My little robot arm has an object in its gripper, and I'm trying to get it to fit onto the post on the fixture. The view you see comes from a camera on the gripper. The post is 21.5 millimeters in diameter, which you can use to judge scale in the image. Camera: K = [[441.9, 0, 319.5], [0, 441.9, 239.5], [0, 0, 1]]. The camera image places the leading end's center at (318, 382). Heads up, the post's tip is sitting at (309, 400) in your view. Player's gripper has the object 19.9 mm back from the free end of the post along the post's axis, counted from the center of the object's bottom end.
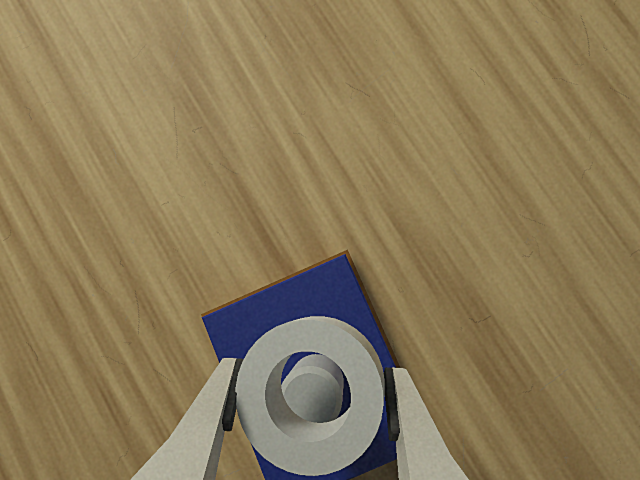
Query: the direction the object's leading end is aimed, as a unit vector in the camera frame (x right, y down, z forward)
[0.17, 0.11, 0.98]

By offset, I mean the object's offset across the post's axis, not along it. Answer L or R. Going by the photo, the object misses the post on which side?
R

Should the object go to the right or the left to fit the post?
It should go to the left.

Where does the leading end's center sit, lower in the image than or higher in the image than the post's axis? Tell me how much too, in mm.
Higher, 10 mm

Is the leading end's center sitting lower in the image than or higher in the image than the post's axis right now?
Higher

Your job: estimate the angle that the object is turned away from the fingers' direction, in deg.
43 deg

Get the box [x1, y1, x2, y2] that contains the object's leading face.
[255, 316, 384, 452]

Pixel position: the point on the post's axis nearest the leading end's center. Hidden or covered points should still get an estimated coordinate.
(303, 417)

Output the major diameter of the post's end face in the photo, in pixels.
54 px

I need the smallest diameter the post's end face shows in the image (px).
52 px

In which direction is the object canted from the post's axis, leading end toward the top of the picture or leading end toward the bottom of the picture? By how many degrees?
0 deg

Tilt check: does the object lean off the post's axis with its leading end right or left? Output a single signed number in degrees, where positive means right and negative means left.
+6

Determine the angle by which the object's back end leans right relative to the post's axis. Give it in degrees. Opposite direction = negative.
-6

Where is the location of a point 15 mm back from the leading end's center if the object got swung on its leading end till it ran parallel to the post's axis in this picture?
(314, 395)

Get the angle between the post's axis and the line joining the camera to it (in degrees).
14 deg

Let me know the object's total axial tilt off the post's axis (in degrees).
6 deg
